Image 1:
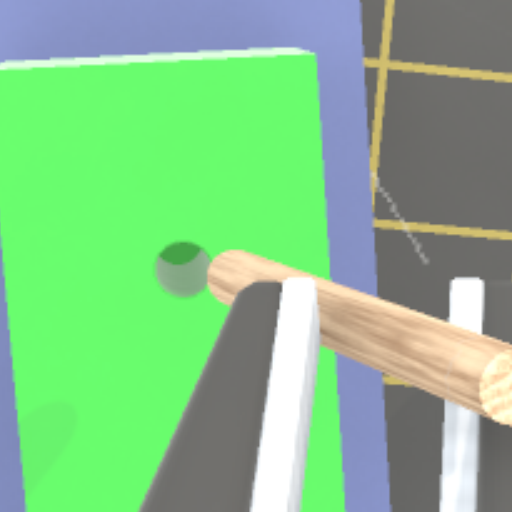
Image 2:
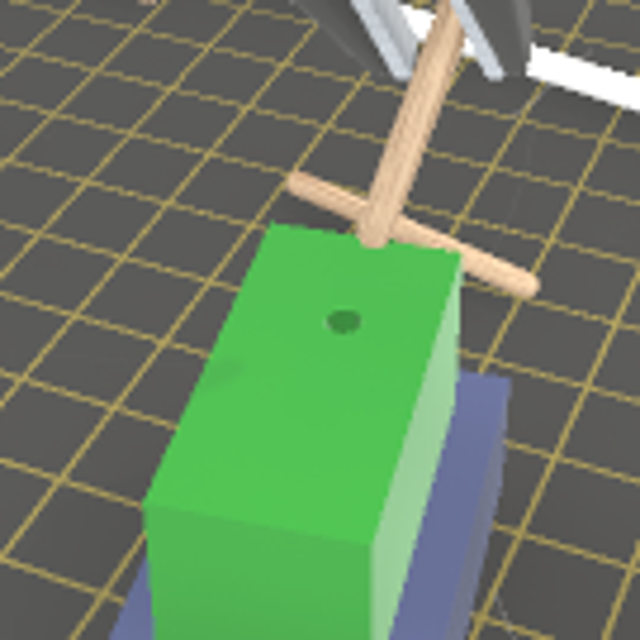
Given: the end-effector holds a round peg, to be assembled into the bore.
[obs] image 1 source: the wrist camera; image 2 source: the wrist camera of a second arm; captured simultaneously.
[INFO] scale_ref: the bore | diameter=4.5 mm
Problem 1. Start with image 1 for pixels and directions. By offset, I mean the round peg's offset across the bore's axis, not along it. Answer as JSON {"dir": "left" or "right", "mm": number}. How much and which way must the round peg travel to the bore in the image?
{"dir": "left", "mm": 3.1}
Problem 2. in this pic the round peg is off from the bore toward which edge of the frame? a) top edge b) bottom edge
a
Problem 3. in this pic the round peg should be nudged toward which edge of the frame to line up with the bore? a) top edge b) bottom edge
b
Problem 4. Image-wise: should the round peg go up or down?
Down
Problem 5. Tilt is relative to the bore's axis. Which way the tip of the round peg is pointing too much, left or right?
It points too much to the left.
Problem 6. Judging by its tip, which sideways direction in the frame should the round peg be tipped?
Right
